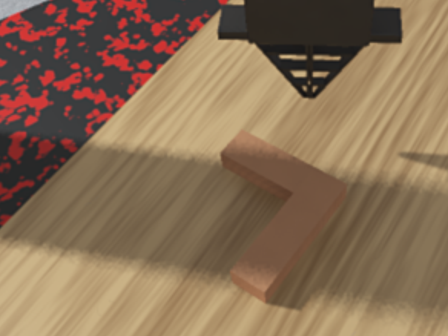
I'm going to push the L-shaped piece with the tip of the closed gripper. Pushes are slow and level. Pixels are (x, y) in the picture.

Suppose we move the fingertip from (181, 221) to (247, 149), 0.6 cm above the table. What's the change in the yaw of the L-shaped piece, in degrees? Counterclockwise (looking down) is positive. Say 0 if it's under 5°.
-20
